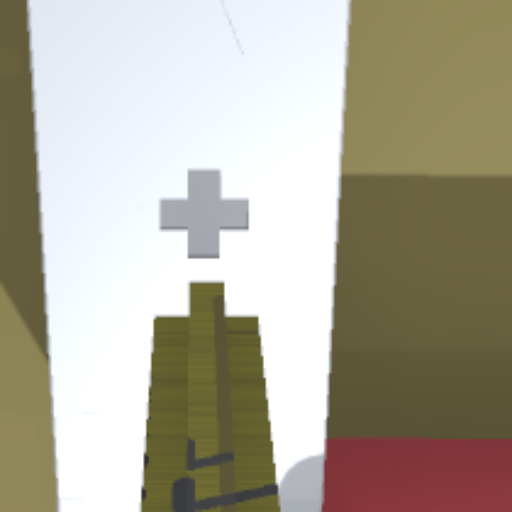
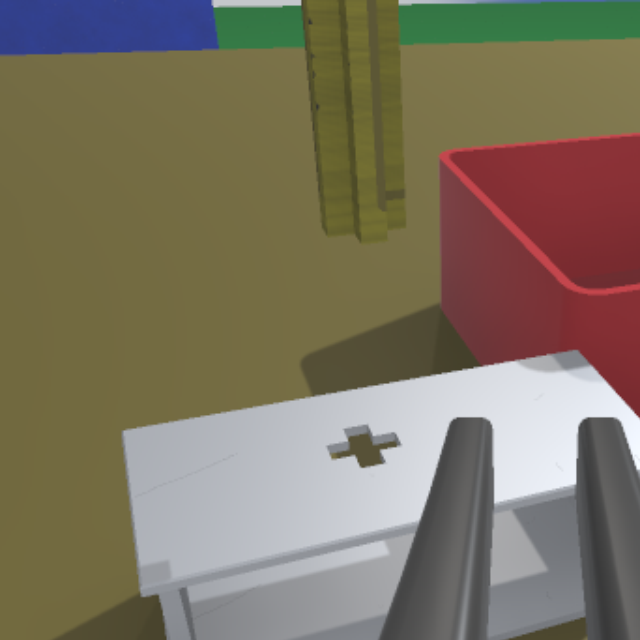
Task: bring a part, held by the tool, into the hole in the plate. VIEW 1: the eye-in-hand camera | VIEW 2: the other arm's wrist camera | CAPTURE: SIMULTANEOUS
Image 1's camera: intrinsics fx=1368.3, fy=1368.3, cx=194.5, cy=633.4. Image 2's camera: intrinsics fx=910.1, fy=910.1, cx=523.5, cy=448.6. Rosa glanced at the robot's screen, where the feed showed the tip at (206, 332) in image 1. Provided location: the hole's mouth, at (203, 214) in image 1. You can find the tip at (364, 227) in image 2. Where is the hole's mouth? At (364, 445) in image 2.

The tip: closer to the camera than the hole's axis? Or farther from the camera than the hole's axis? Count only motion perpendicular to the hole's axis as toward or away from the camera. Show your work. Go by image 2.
Image 2: tip at (364, 227), hole at (364, 445)
Image 1: tip at (206, 332), hole at (203, 214)
Let g be the gap along the axis, d the offset away from image 2's camera, and s the offset to the right in image 2
s ≈ 2.5 mm
In image 2 it looks 33.9 mm out along the axis: 0.81 g + 0.58 d - 0.01 s = 33.9
In image 1 it looks 0.0 mm across the axis (right is positive): 0.97 d - 0.25 s = 0.0
Solving: g = 41.4 mm, d = 0.6 mm
Final answer: farther
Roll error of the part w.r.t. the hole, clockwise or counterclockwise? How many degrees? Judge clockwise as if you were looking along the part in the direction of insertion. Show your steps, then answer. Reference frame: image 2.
Across its tip, its midline runs from (324, 232) to (402, 223)
Matched to the hole, that would run from (324, 232) to (402, 223)
So it's rolled about 0°
Final answer: 0°
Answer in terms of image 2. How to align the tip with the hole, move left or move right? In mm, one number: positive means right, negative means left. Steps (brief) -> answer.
Tip at (364, 227), hole at (364, 445)
Gap along the axis ≈ 41.3 mm
Pushed straight in, it lands at (377, 442)
Its miss has a component of 13.9 px right
Scale that way ≈ 5.57 px/mm
Offset = 13.9 / 5.57 = 2.5 mm
Final answer: -2.5
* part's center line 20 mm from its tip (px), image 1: (207, 397)
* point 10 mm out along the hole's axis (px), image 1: (204, 235)
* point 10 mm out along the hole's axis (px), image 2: (360, 399)
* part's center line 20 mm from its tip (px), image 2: (355, 94)
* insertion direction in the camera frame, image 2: [-0.04, 0.81, 0.59]
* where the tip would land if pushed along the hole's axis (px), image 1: (204, 232)
